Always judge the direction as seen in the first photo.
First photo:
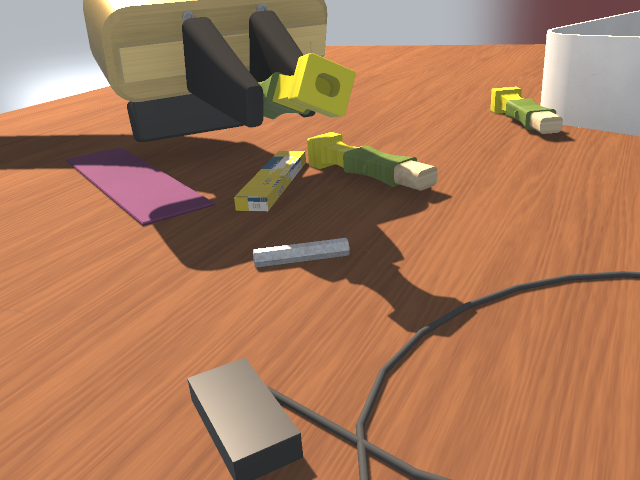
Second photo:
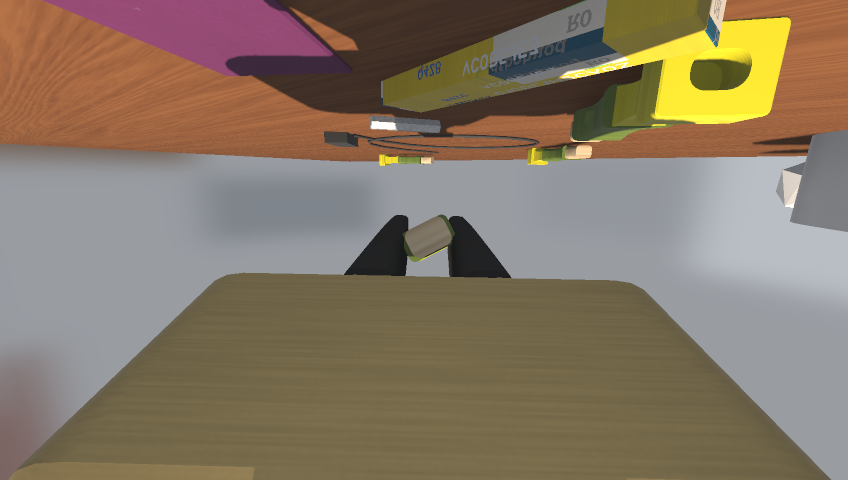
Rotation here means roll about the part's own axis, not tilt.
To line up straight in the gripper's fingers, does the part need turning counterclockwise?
Yes
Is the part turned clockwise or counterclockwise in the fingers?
Clockwise
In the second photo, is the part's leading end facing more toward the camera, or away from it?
Away
